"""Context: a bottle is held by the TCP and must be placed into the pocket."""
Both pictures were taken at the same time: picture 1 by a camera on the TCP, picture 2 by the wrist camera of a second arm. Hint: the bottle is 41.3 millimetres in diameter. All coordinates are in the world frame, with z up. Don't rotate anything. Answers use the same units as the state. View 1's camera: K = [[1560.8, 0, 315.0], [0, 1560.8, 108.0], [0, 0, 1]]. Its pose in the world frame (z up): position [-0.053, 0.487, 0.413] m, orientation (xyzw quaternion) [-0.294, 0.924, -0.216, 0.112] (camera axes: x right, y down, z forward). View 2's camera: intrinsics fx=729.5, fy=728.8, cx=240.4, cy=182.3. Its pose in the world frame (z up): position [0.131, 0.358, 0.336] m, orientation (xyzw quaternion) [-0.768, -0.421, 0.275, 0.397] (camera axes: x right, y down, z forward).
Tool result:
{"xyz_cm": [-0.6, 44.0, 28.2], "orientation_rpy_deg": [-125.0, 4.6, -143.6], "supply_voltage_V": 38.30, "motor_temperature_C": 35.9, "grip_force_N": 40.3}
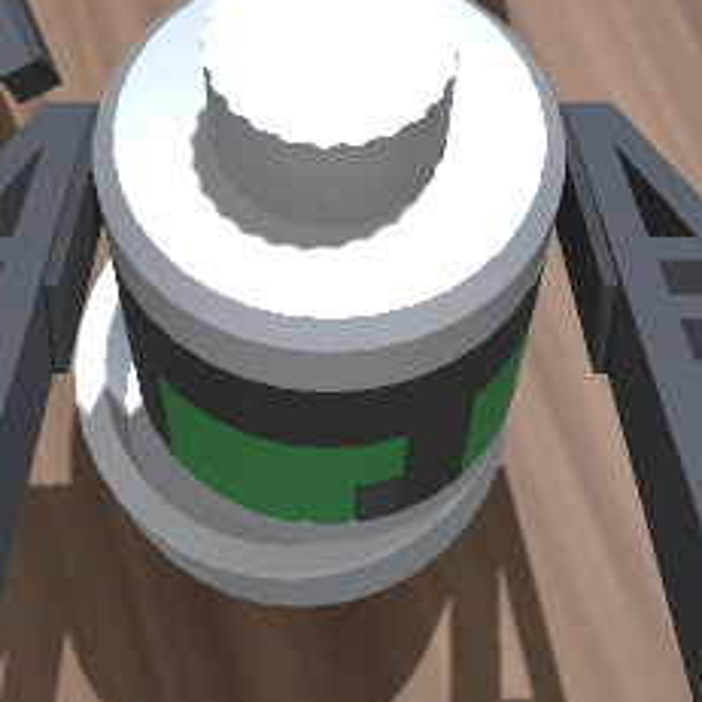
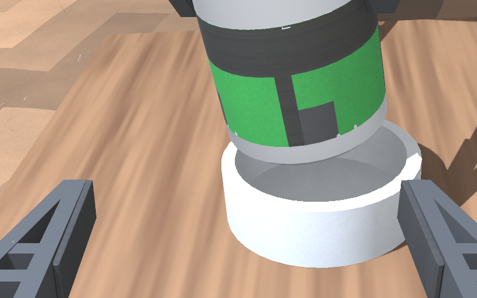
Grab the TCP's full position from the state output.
[-0.6, 44.0, 28.2]
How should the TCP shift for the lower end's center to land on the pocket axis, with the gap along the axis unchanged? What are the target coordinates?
[0.0, 43.9, 28.2]
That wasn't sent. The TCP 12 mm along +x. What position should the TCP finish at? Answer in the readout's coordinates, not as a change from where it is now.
[0.6, 44.0, 28.2]
